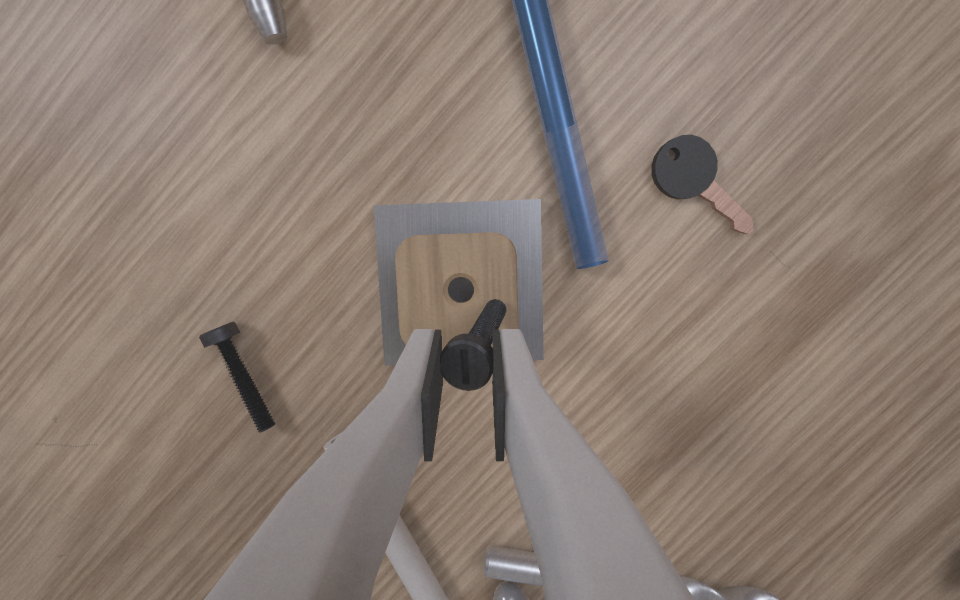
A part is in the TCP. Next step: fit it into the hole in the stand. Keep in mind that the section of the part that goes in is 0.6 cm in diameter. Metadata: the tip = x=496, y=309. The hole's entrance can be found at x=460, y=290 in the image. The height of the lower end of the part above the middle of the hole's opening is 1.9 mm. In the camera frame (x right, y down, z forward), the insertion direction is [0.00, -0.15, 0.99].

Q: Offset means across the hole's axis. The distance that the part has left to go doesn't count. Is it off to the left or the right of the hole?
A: right
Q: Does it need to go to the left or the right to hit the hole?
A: left
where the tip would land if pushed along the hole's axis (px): x=495, y=307
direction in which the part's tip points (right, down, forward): [0.20, -0.31, 0.93]
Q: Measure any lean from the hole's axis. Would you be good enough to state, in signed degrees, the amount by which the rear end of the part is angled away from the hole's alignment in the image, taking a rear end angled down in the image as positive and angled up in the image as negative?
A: +10°
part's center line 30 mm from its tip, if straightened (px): x=500, y=332
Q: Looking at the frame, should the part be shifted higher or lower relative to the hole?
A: Higher
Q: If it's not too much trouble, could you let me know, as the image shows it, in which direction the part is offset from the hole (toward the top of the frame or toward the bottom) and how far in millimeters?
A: Toward the bottom of the frame, 4.8 mm
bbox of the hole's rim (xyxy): [447, 277, 474, 303]
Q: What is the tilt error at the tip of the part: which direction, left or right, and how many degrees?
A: Right, 12°
